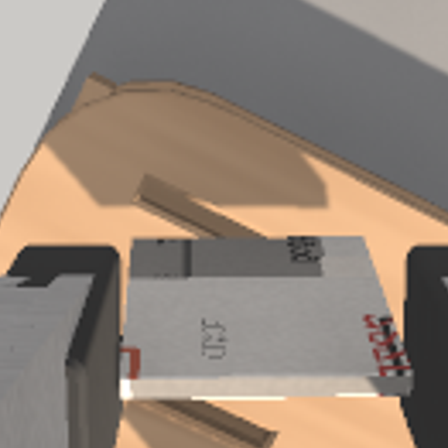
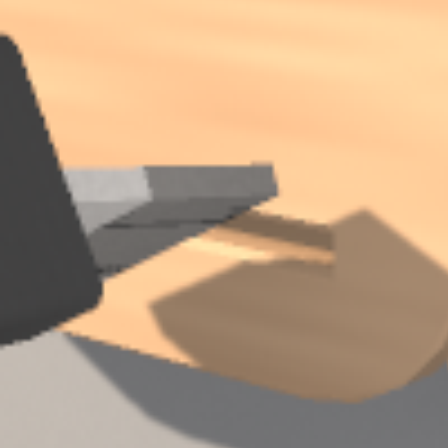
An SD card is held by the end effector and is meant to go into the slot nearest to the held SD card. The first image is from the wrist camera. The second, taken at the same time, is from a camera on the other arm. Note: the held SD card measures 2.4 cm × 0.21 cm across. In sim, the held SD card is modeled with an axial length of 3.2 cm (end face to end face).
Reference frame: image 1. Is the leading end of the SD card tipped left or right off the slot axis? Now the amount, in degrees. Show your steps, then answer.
Leading end at (247, 245)
30 mm back along its center line: (265, 376)
If it were straight, that would be at (262, 318)
The difference has a component of 3.1 px right
At about 12.15 px/mm, that's 3.1 / 12.15 = 0.3 mm
Its tail end leans asin(0.3 / 30) = 1° that way, so its leading end points left
So: Left, 1 degree
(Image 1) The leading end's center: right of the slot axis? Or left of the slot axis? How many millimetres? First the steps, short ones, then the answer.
Leading end at (247, 245), slot at (246, 240)
Gap along the axis ≈ 3.0 mm
Pushed straight in, it lands at (246, 240)
Its miss has a component of 0.2 px left
Scale that way ≈ 9.44 px/mm
Offset = 0.2 / 9.44 = 0.0 mm
So: 0.0 mm
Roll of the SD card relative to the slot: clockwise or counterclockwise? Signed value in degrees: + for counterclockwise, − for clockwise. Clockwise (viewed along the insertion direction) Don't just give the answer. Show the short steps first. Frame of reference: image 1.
Across its leading end, its midline runs from (132, 246) to (362, 245)
Matched to the slot, that would run from (143, 197) to (348, 292)
So it's rolled about 26° counterclockwise
So: 26
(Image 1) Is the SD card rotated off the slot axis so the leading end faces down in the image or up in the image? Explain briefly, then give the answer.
Leading end at (247, 245)
30 mm back along its center line: (265, 376)
If it were straight, that would be at (262, 318)
The difference has a component of 59.9 px down in the image
At about 11.71 px/mm, that's 59.9 / 11.71 = 5.1 mm
Its tail end leans asin(5.1 / 30) = 10° that way, so its leading end points up in the image
So: Up
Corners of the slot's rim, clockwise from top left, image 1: (148, 180), (353, 280), (343, 299), (138, 200)
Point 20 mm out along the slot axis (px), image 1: (255, 282)
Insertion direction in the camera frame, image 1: [-0.02, -0.24, 0.97]
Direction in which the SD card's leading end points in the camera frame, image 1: [-0.03, -0.40, 0.92]
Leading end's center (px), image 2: (170, 233)
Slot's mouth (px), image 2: (199, 224)
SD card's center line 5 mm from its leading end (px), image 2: (114, 236)
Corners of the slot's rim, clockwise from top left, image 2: (84, 184), (326, 234), (327, 269), (86, 216)
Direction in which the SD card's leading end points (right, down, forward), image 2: [0.69, -0.17, 0.70]
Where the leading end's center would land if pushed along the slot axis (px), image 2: (200, 225)
